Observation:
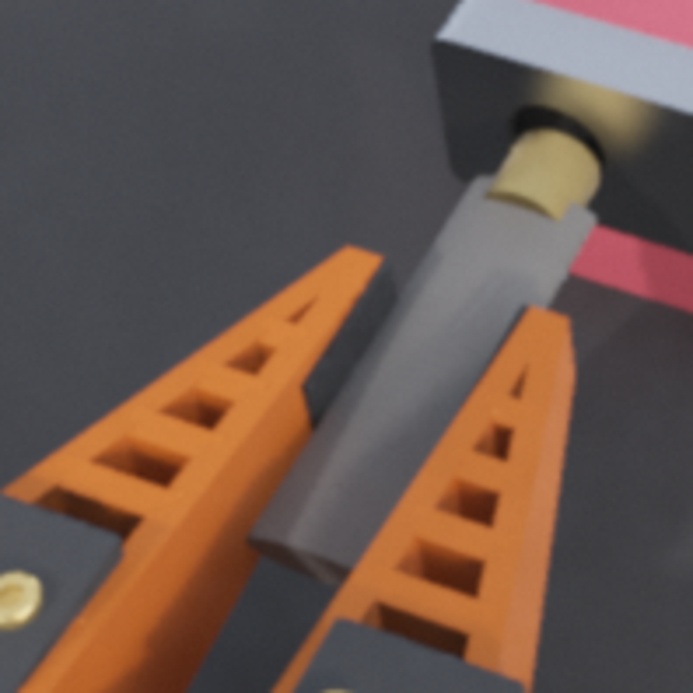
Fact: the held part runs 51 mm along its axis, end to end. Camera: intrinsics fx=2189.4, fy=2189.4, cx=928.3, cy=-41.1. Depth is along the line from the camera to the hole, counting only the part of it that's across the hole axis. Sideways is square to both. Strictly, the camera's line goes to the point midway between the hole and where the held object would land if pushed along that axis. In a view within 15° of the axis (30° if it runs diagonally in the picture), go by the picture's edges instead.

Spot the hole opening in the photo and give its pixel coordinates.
(556, 142)

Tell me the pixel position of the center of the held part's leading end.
(560, 159)

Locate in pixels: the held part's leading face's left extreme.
(523, 138)

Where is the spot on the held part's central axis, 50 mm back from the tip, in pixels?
(316, 560)

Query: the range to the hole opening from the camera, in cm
23.7 cm

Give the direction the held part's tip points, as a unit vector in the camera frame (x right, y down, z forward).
[0.32, -0.66, 0.68]

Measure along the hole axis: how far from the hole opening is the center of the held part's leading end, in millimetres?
2 mm

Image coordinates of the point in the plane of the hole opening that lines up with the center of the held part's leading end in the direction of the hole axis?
(568, 146)

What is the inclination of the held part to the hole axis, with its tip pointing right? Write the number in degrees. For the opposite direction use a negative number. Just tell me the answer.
0.0

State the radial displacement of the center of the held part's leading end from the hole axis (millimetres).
1 mm
